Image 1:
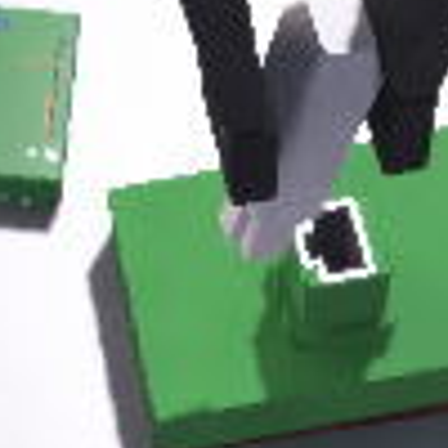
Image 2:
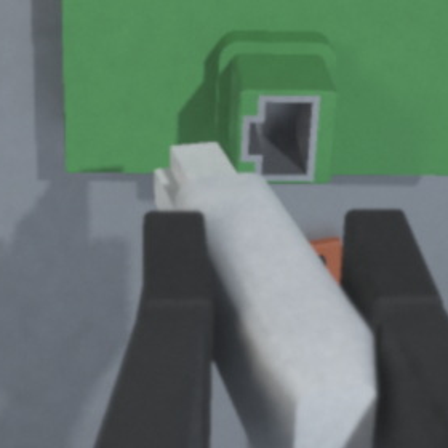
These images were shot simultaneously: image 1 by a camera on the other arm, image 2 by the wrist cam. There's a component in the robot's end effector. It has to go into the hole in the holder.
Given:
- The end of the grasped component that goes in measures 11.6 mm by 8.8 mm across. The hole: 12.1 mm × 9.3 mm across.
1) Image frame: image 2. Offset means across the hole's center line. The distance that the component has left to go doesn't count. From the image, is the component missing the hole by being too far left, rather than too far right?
Yes
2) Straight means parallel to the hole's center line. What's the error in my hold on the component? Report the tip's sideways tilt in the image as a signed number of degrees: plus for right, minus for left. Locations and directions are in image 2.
-12°
